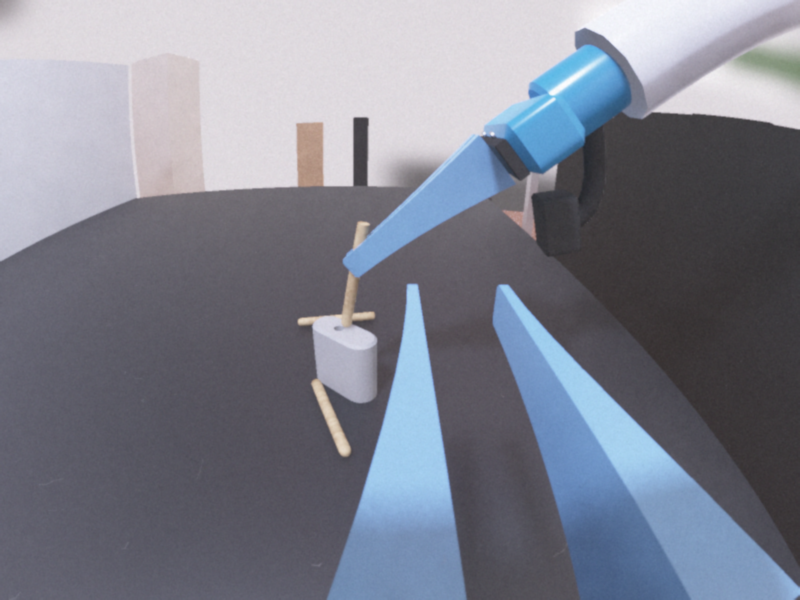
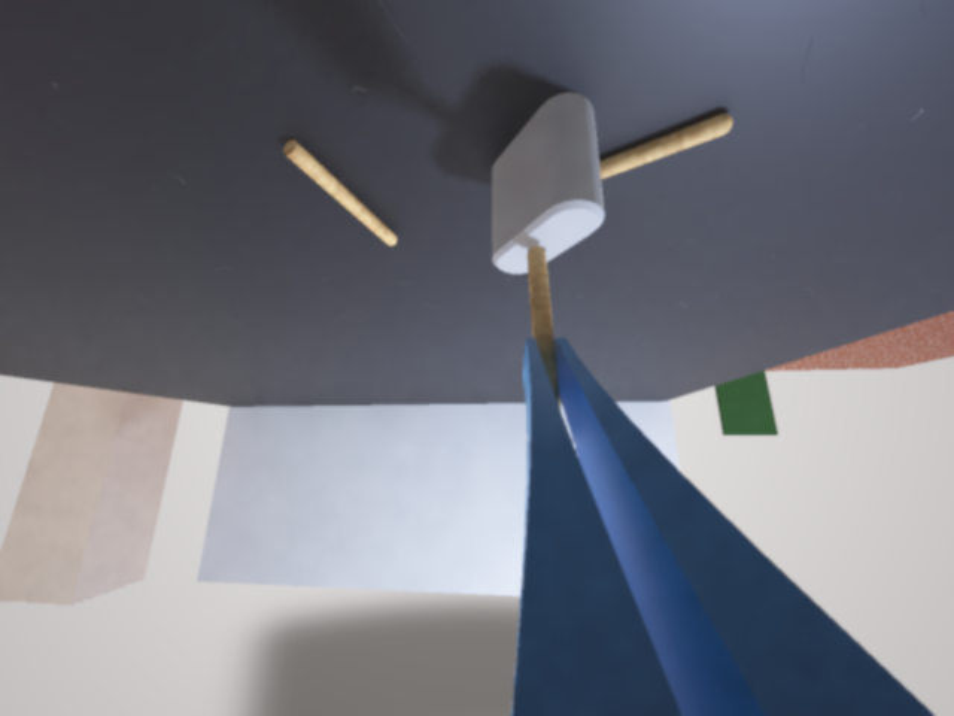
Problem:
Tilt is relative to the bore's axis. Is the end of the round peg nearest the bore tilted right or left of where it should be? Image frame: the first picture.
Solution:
left
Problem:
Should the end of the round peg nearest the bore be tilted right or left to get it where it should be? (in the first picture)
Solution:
right
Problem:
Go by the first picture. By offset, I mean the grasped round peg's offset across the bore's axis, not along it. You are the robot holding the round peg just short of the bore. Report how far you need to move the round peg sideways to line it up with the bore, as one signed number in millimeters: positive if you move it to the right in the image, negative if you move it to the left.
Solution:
-4.2 mm
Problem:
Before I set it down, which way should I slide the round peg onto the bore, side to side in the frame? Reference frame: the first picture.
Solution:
Left
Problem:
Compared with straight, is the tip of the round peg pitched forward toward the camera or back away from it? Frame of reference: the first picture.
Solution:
The tip is pitched back away from the camera.
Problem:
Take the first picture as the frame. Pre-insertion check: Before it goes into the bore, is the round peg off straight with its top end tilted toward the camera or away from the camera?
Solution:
Its top end is tilted 2.7° toward the camera.
